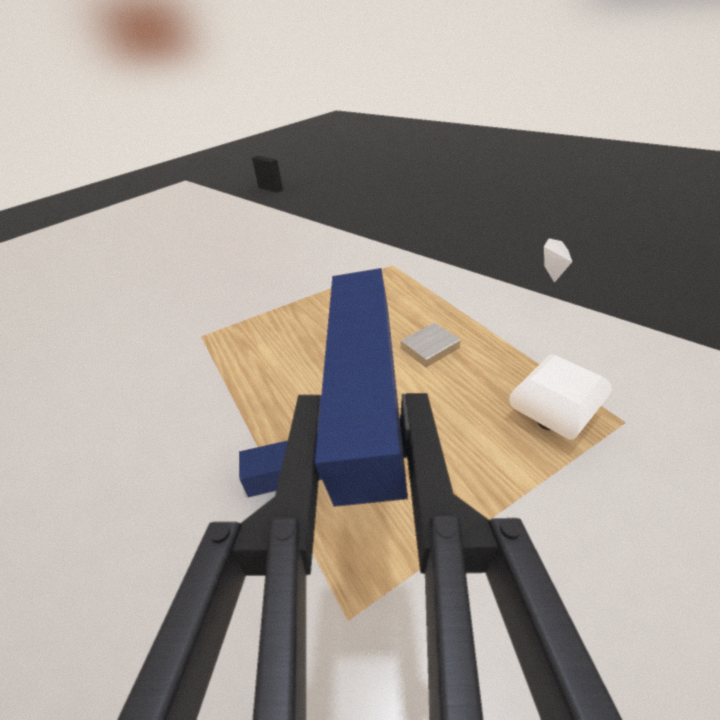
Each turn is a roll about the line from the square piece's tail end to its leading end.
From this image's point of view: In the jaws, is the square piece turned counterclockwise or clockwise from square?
Counterclockwise
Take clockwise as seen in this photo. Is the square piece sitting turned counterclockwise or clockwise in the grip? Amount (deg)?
9 deg counterclockwise
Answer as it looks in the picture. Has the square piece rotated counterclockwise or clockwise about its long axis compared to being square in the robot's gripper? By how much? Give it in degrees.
9 deg counterclockwise
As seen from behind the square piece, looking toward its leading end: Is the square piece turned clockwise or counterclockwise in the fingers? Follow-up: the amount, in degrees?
9 deg counterclockwise
